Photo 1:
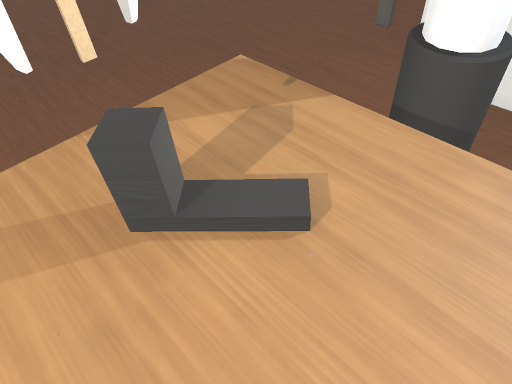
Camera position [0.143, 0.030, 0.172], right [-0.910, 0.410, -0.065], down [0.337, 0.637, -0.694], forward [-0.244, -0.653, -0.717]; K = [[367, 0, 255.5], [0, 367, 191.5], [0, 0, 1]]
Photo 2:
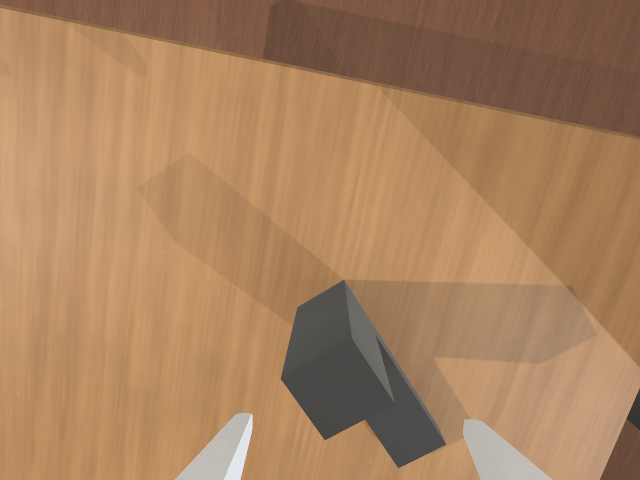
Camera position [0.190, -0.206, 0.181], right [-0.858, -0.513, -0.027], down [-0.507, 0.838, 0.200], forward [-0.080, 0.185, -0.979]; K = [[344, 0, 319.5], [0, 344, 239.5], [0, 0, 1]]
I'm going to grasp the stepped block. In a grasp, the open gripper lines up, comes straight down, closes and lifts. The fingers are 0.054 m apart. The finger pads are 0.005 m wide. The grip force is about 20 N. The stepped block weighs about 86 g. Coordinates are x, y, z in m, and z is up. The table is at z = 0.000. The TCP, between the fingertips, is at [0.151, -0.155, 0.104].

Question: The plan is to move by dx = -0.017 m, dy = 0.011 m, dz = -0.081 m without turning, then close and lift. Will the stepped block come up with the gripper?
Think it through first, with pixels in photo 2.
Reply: Open fingertips: [307, 336] and [416, 339]
Their height above the table: 0.023 m
Way in: a finger hits the stepped block at [294, 397].
Answer: No.

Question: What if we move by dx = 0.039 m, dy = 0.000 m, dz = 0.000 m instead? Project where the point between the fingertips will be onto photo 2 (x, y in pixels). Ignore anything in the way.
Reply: [222, 349]

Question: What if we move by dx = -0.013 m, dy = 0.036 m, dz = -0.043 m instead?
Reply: [329, 428]
